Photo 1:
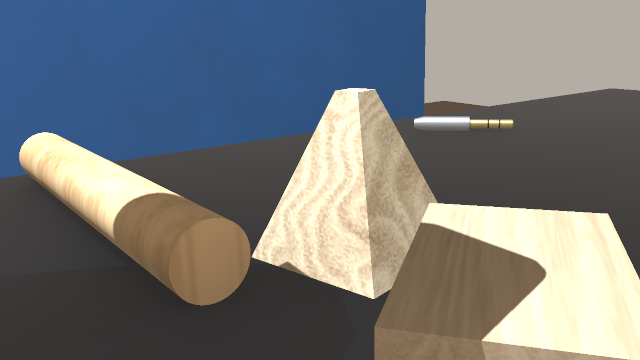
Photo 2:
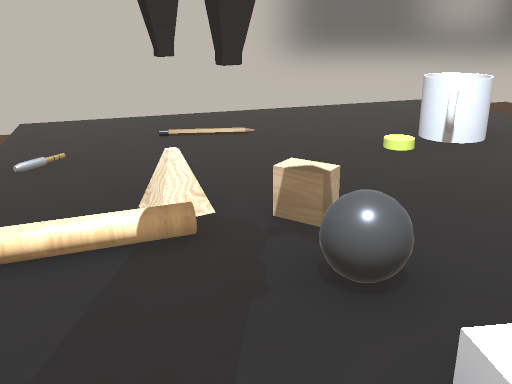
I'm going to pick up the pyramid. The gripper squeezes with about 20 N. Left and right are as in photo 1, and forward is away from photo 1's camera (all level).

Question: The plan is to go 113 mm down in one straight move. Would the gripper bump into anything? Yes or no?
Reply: No
